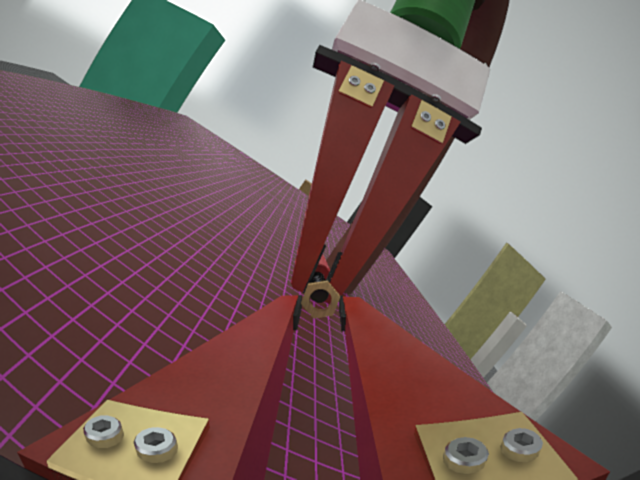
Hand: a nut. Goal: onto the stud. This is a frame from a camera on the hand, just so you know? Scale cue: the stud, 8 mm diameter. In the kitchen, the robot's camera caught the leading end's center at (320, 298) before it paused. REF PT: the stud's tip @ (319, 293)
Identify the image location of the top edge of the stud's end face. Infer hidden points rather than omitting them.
(319, 284)
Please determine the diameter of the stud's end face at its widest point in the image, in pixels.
19 px
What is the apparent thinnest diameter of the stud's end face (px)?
19 px
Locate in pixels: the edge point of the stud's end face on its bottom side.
(319, 303)
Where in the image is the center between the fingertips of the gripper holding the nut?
(320, 301)
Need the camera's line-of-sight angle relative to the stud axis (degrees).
15°
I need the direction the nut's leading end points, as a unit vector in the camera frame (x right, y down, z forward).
[0.01, 0.05, 1.00]
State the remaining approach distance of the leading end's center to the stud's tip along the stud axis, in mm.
Can't tell exactly from nearly end-on: about 0 to 8 mm. A side view would settle it.
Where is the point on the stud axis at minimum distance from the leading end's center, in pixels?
(319, 294)
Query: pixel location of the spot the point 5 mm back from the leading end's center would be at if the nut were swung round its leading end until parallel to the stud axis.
(321, 301)
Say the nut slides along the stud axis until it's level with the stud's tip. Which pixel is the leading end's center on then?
(320, 297)
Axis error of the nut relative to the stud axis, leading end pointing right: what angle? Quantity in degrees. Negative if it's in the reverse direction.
+4
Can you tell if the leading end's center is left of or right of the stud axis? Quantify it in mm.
Right, 0.5 mm
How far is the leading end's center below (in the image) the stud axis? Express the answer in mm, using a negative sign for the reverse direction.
+1.4
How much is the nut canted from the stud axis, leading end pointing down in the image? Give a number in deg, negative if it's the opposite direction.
+8
